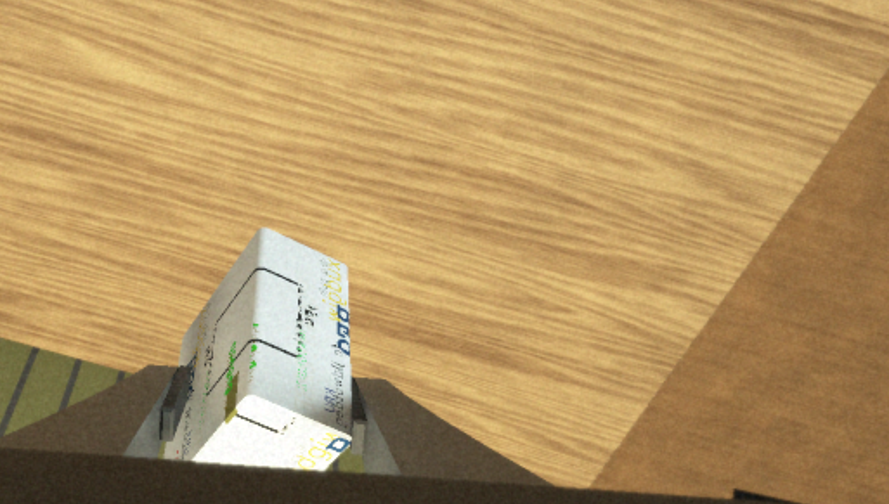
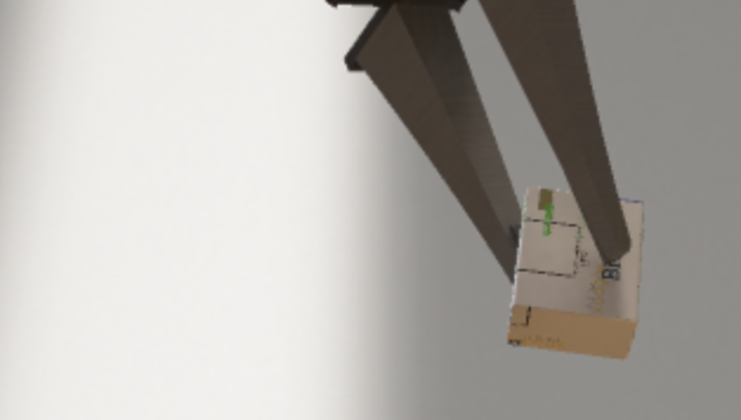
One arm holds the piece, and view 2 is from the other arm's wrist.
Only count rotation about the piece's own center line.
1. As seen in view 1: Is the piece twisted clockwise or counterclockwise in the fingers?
Clockwise

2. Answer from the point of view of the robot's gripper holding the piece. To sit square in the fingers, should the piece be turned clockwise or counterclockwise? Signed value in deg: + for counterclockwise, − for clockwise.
+27

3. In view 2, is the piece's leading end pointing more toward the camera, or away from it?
Toward

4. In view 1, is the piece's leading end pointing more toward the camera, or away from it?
Away
